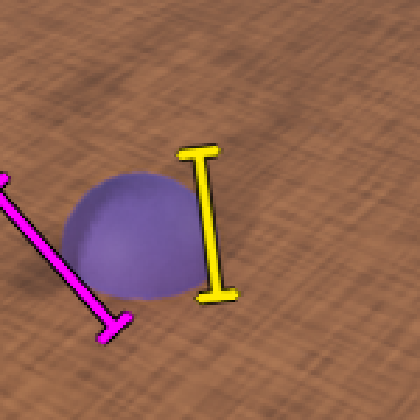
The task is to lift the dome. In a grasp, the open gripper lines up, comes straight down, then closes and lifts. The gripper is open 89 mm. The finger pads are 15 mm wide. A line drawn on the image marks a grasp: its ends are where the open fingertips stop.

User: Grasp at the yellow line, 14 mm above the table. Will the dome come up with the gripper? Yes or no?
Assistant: No
